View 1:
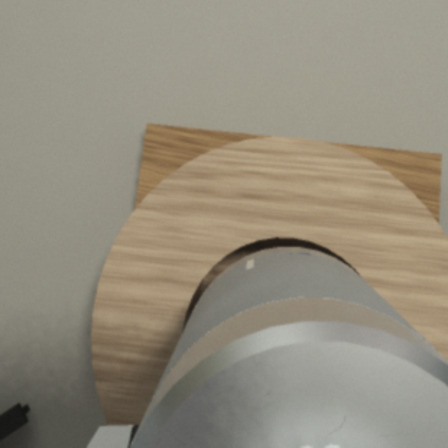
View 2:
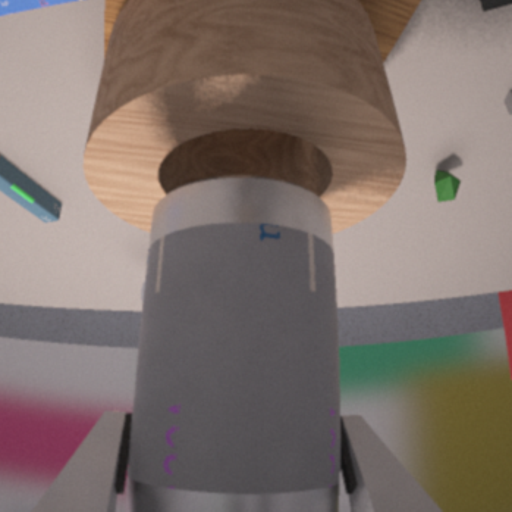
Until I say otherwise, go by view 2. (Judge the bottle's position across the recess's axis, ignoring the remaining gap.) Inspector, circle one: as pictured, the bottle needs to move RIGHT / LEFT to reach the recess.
Right
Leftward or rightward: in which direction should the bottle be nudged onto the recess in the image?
Rightward
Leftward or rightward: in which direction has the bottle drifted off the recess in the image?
Leftward
